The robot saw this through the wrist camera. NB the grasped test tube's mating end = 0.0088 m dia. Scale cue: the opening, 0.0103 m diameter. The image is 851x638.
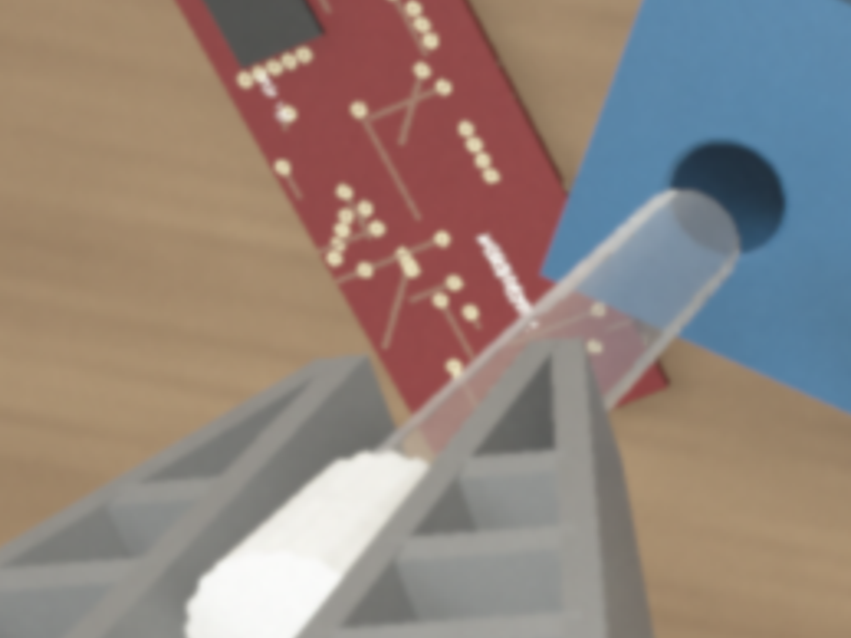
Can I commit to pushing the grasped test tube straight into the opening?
Yes. It's lined up and straight, so guide it straight in.
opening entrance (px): (725, 200)
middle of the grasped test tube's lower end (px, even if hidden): (689, 237)
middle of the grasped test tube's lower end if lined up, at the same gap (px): (684, 243)
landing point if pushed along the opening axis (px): (731, 195)
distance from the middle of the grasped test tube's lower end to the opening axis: 1 mm
